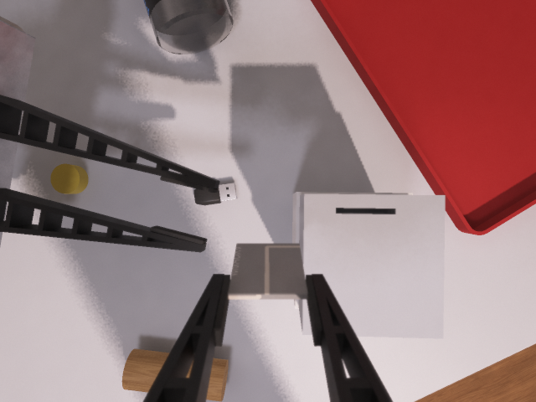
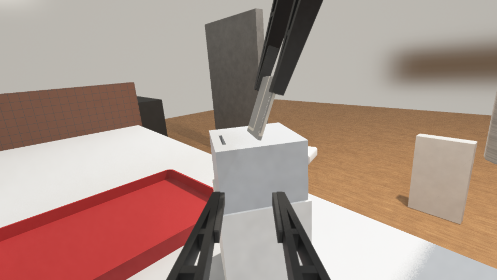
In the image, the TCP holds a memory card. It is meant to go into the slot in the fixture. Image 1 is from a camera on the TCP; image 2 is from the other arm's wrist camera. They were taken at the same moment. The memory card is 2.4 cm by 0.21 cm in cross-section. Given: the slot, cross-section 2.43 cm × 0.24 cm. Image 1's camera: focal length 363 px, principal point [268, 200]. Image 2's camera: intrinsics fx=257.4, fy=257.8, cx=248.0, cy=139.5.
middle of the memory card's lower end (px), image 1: [268, 245]
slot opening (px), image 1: [365, 211]
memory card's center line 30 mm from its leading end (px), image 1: [268, 293]
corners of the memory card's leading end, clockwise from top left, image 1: [236, 243], [299, 243], [299, 247], [236, 247]
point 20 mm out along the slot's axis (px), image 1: [378, 212]
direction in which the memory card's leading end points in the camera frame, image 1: [0.00, -0.37, 0.93]
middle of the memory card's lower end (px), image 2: [253, 135]
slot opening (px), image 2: [222, 139]
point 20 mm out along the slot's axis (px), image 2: [219, 110]
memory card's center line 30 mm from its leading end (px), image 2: [270, 80]
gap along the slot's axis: 11.3 mm
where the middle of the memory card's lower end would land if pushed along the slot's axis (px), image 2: [254, 155]
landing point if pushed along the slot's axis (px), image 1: [269, 242]

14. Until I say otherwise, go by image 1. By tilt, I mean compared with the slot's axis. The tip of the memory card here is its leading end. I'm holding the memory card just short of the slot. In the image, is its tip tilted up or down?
Up

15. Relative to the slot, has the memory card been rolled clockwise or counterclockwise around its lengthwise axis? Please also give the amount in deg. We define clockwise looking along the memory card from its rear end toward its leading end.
0 deg

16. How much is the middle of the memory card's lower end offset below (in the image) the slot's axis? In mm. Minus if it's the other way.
+12.9
